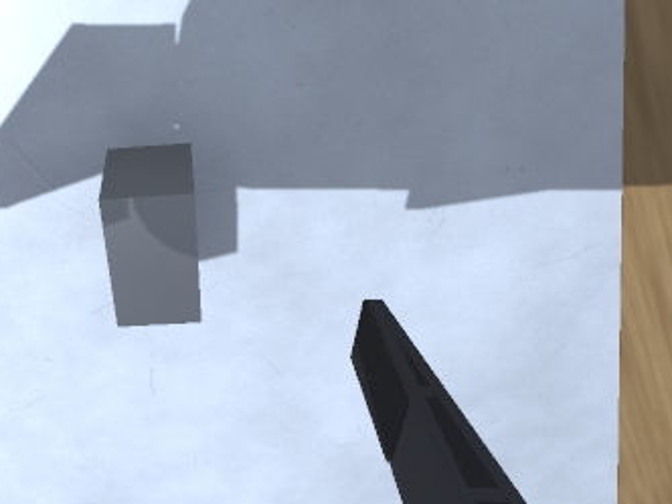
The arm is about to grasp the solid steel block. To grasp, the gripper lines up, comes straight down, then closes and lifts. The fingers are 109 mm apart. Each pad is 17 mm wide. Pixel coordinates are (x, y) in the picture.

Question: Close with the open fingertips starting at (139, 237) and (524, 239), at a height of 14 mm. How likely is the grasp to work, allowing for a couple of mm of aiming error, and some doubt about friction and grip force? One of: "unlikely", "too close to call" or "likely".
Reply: unlikely
